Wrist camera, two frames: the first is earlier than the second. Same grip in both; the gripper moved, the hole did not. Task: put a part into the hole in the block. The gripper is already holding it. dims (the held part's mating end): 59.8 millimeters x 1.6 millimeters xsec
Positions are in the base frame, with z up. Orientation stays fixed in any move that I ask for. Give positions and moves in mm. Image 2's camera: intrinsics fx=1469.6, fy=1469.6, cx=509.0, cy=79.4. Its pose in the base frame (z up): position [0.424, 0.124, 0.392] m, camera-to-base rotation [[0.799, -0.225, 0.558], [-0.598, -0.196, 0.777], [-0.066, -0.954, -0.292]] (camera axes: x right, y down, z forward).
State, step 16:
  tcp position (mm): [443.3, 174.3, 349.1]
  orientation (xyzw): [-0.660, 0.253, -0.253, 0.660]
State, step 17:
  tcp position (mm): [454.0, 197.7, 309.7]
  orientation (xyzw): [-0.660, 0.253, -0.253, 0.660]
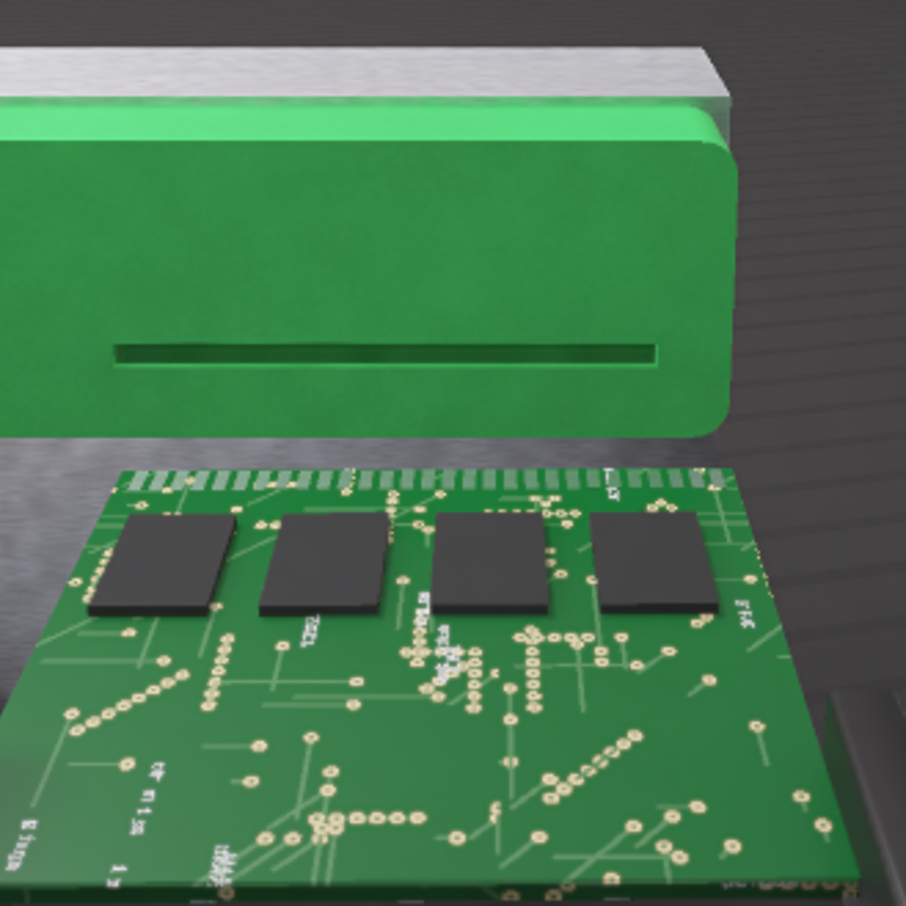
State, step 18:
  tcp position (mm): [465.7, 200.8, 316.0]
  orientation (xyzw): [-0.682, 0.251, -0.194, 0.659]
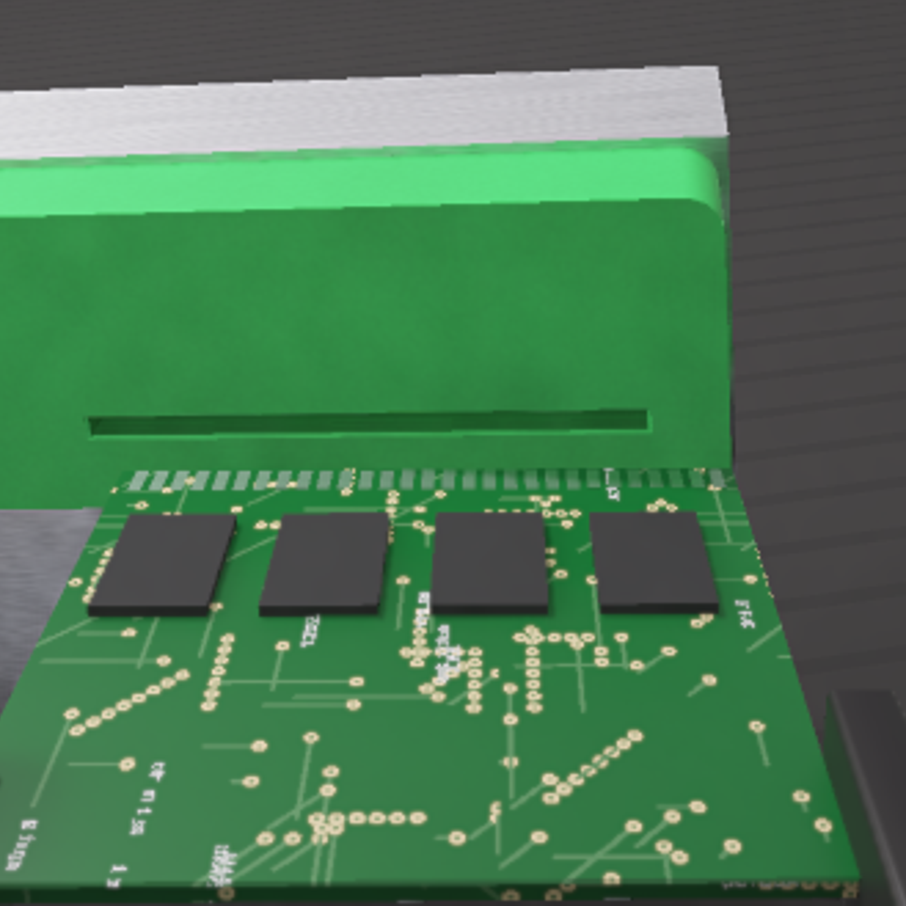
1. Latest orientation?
[-0.682, 0.251, -0.194, 0.659]
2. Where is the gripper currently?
[465.7, 200.8, 316.0]
